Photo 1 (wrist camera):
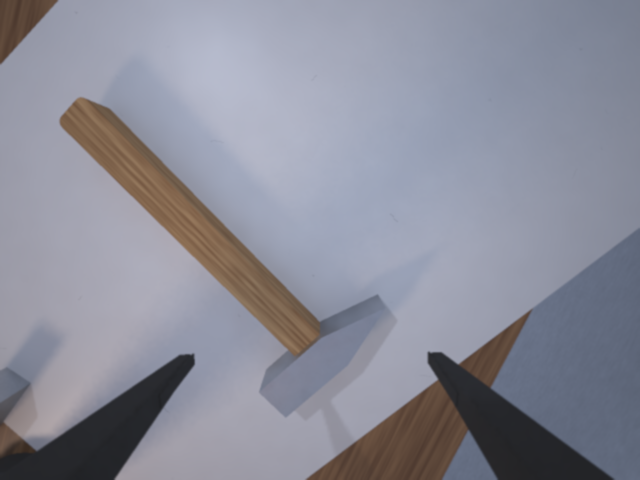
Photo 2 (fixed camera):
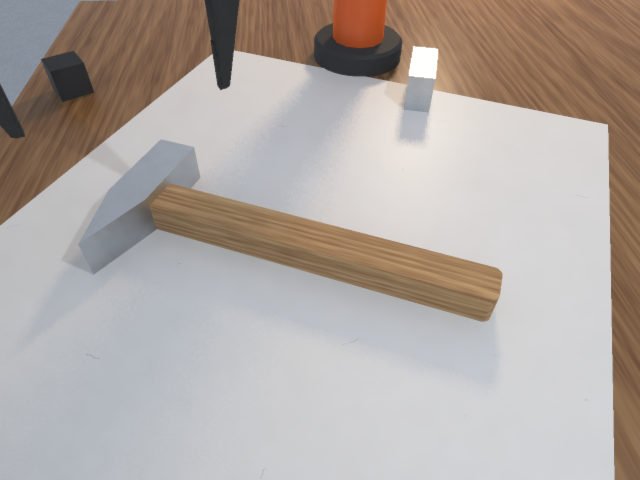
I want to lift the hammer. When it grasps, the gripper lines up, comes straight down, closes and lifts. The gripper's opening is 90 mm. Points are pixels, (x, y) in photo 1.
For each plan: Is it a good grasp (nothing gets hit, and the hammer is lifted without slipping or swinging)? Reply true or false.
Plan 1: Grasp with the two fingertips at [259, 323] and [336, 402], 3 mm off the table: true
